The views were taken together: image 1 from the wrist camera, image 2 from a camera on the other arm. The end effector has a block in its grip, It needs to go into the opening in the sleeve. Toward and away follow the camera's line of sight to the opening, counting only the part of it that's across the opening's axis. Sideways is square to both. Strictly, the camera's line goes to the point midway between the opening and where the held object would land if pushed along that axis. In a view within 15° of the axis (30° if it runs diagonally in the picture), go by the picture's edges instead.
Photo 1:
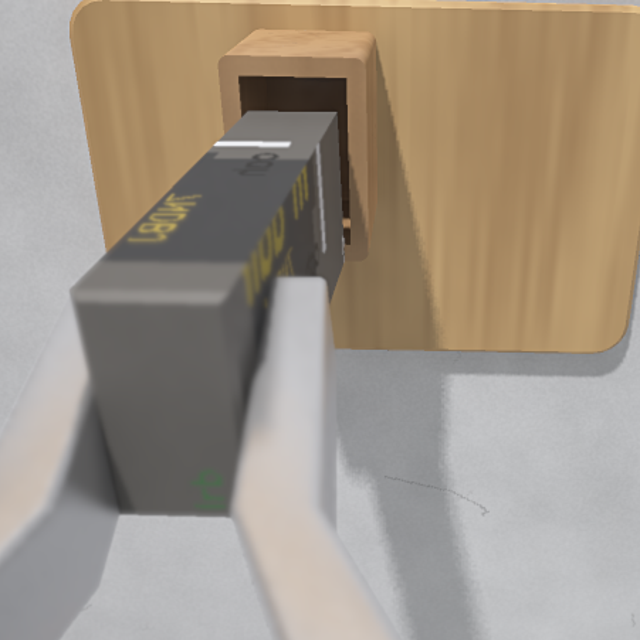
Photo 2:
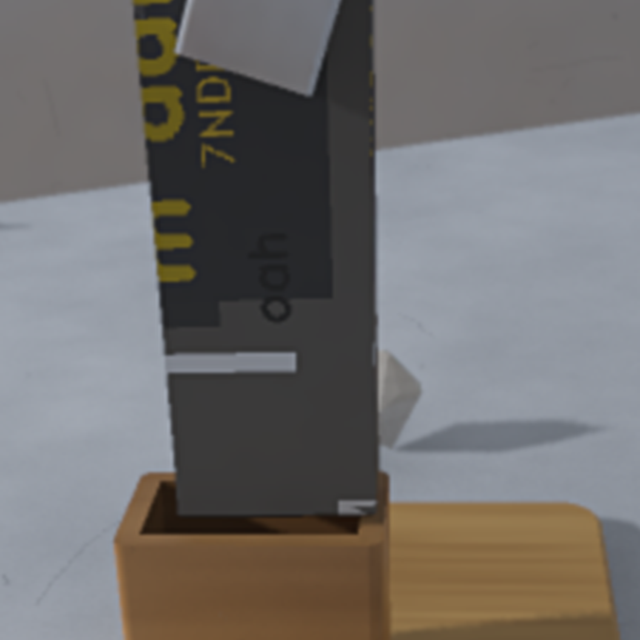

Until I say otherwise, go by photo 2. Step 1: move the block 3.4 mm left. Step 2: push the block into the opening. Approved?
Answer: No. Tilt the block's rear end 2.2° to the far side, pivoting on its tip. Then make that move, and slide it straight in.
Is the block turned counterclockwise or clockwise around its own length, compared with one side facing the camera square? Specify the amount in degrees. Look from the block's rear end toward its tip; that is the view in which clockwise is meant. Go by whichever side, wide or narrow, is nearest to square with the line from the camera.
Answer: clockwise, 5.7°
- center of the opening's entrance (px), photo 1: (297, 164)
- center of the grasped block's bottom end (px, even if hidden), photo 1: (299, 187)
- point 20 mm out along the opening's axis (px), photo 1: (278, 202)
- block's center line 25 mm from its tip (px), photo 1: (268, 240)
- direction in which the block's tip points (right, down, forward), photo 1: [0.04, -0.49, 0.87]
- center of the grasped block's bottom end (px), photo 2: (281, 495)
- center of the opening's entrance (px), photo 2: (255, 506)
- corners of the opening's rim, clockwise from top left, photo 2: (160, 480), (366, 479), (358, 534), (138, 534)
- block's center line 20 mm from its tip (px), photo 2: (273, 346)
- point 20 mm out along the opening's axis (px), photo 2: (246, 357)
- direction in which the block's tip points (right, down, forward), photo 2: [0.07, 0.83, 0.55]
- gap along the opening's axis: 1.5 mm
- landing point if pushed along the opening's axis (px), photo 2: (281, 505)
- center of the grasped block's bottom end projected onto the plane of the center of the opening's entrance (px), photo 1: (300, 184)
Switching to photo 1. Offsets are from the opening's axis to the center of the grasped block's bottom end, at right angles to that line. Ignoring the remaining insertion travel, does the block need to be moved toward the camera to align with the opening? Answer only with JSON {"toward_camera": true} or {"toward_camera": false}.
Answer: {"toward_camera": true}
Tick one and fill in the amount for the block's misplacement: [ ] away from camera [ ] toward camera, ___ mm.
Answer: Away from camera, 2.9 mm
